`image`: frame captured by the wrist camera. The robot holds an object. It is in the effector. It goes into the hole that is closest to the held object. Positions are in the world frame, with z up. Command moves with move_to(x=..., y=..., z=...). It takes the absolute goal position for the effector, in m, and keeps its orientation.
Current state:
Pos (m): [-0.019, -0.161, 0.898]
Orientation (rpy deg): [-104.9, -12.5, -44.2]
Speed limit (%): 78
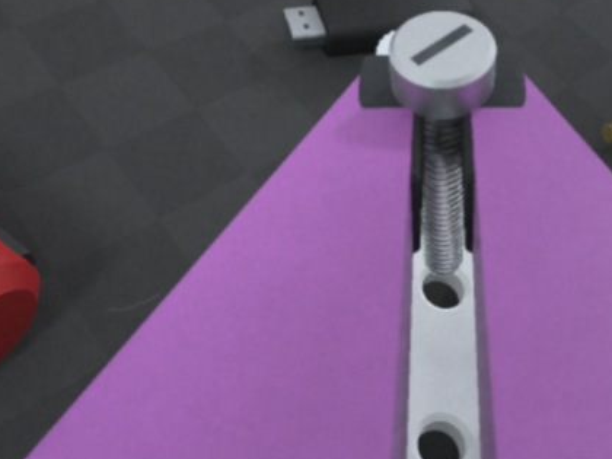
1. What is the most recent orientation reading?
[-104.9, -12.5, -44.2]
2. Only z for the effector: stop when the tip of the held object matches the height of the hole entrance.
move_to(x=-0.019, y=-0.161, z=0.889)
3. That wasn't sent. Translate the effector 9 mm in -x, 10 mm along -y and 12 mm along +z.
move_to(x=-0.028, y=-0.171, z=0.910)
